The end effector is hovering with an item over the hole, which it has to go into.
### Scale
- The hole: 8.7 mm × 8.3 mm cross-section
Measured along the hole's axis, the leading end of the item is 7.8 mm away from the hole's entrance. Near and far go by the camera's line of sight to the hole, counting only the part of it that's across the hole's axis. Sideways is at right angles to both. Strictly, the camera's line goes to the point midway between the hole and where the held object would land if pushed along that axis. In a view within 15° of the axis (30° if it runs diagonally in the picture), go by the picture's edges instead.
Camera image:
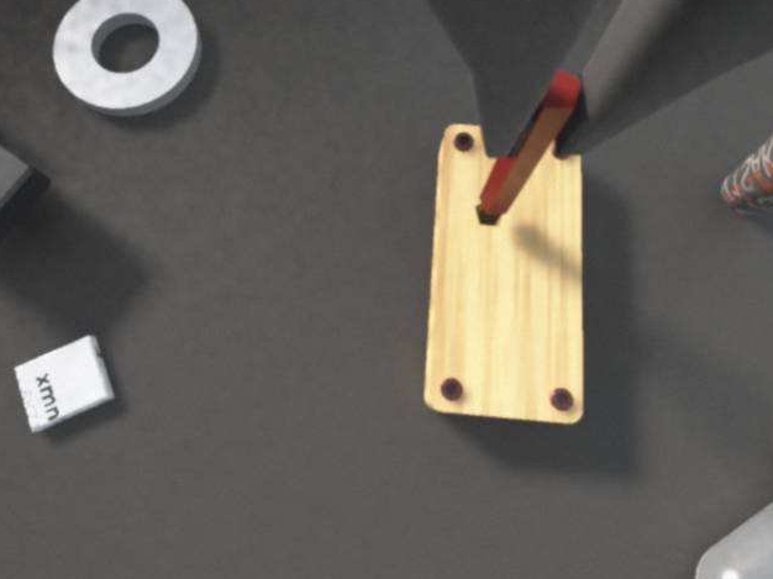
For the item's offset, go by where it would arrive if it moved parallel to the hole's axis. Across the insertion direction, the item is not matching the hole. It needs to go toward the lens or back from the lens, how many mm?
Toward the lens, 1 mm.
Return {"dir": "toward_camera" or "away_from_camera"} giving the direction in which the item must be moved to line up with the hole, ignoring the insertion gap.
{"dir": "toward_camera"}
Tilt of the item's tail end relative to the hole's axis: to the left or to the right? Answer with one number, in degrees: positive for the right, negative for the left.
-1
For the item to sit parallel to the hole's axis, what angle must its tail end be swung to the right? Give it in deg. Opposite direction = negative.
+1
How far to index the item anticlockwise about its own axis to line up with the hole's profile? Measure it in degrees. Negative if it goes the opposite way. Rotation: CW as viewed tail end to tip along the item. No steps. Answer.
-7
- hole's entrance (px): (489, 212)
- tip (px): (495, 201)
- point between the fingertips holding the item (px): (532, 136)
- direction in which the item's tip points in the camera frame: [0.02, 0.32, 0.95]
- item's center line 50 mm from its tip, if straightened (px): (537, 132)
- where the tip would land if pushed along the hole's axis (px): (490, 209)
